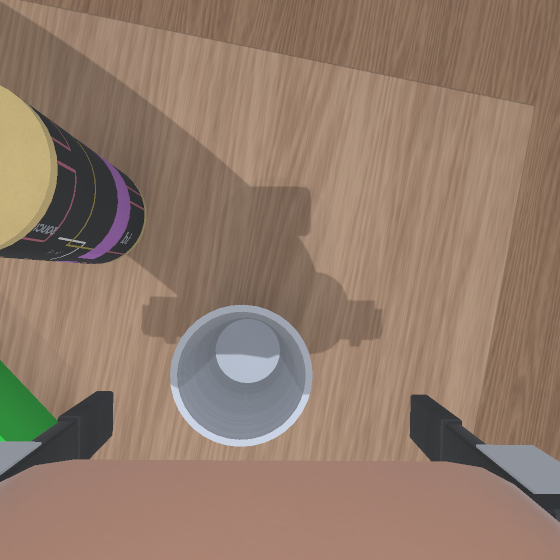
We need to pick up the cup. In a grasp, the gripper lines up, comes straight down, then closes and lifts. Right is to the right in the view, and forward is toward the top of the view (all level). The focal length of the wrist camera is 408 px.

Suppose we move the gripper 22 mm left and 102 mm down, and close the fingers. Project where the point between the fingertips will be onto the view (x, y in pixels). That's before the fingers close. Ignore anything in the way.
(228, 359)

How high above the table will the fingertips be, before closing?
25 mm

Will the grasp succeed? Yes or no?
Yes
